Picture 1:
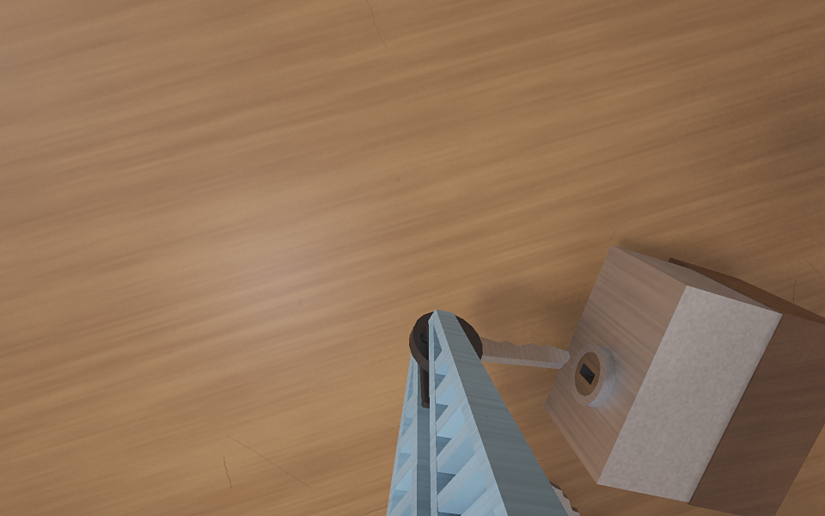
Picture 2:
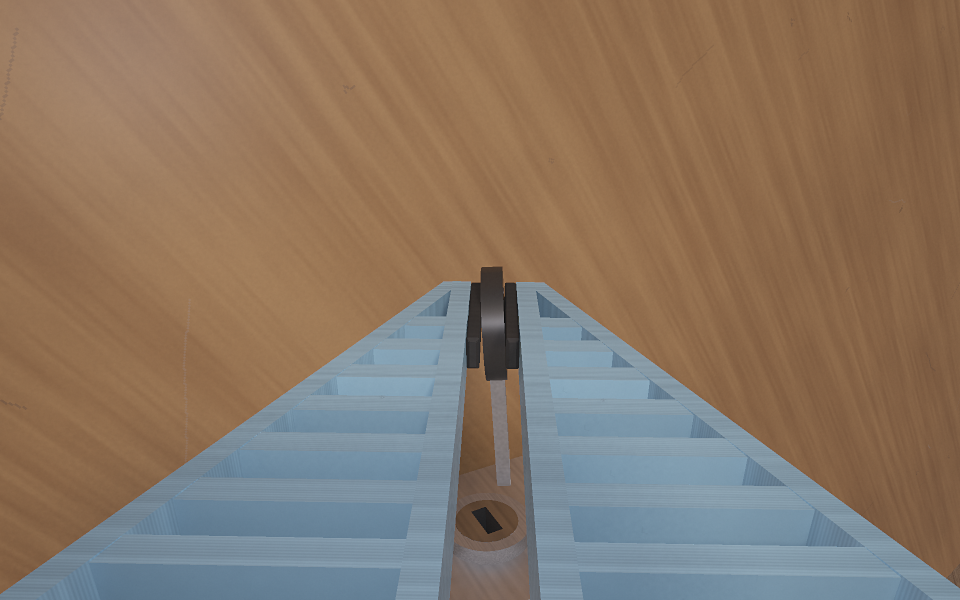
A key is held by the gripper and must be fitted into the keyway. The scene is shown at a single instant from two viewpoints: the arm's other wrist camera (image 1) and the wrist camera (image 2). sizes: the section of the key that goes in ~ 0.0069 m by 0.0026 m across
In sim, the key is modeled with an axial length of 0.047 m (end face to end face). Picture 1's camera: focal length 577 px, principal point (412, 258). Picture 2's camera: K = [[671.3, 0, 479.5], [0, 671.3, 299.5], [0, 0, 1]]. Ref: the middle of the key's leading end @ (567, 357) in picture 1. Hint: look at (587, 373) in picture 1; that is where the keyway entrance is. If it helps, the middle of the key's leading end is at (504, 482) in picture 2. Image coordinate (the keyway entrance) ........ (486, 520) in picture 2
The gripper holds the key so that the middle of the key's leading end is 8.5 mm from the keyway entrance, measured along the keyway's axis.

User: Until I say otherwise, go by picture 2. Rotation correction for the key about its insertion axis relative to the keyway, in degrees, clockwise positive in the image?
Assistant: -28

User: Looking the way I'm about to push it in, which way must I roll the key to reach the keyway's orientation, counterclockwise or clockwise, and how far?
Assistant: Counterclockwise, 28°.

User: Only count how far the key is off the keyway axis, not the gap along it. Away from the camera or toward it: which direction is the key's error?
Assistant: Away from the camera.

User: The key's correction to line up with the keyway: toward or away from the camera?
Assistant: Toward

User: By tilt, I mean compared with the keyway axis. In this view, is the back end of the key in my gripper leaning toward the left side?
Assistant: Yes

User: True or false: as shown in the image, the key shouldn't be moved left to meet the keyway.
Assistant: False

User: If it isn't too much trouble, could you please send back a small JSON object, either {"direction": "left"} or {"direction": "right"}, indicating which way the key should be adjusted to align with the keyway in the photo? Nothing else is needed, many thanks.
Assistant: {"direction": "left"}

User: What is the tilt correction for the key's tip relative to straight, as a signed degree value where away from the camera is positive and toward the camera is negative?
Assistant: -7°

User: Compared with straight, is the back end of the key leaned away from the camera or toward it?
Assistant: Toward the camera
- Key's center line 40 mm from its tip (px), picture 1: (436, 343)
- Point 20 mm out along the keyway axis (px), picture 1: (525, 358)
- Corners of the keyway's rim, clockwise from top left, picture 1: (583, 362), (595, 374), (590, 385), (579, 372)
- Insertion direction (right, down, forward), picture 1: [0.94, 0.26, 0.22]
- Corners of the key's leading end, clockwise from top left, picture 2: (497, 478), (510, 478), (510, 485), (497, 486)
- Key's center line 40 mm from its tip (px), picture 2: (493, 309)
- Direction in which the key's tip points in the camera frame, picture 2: [0.06, 0.88, 0.48]
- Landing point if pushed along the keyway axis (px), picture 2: (504, 516)
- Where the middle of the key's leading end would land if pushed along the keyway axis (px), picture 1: (593, 363)
